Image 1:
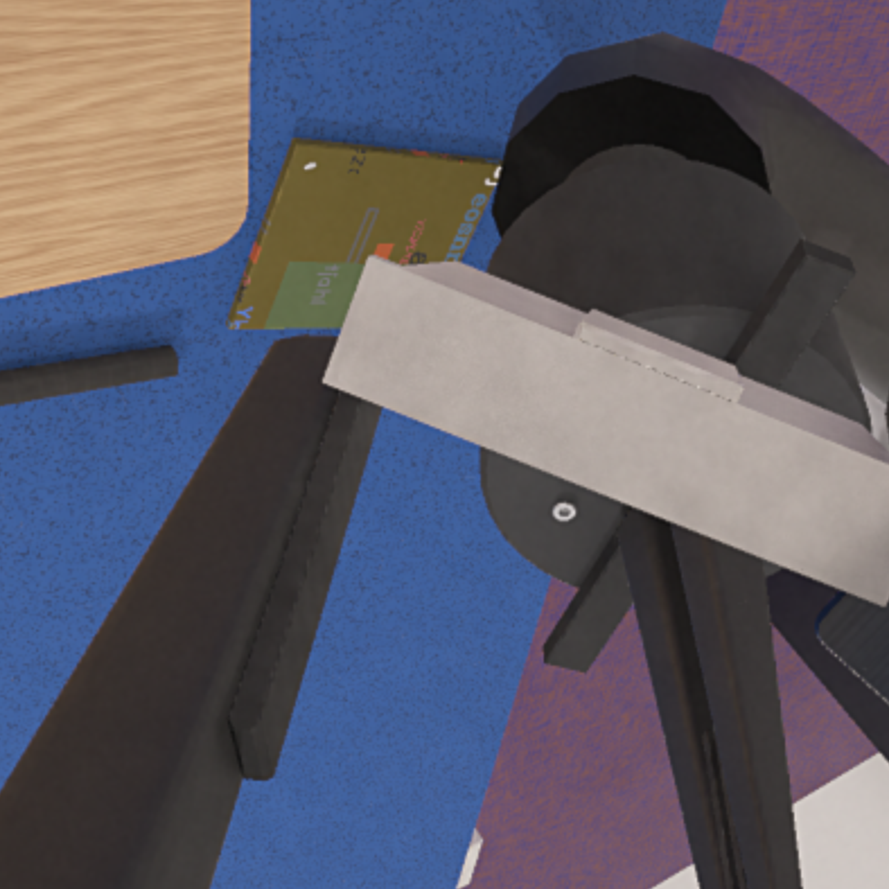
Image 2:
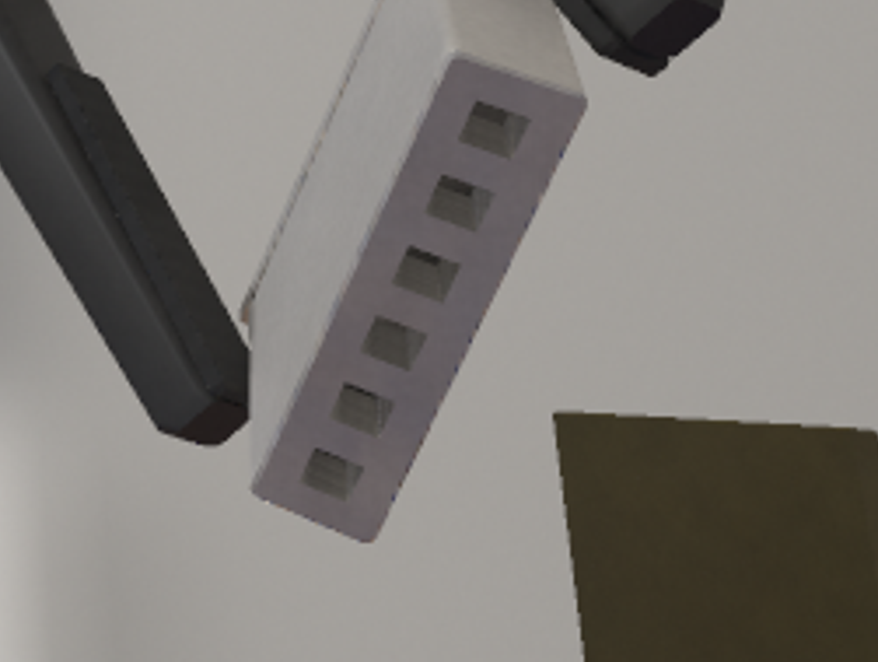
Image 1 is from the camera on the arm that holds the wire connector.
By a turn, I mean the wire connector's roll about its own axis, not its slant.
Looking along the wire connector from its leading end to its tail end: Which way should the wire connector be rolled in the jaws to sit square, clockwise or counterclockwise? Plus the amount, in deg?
19° clockwise
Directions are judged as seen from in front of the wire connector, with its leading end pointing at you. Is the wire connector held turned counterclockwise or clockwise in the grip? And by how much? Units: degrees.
19° counterclockwise
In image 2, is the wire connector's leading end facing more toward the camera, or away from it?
Toward
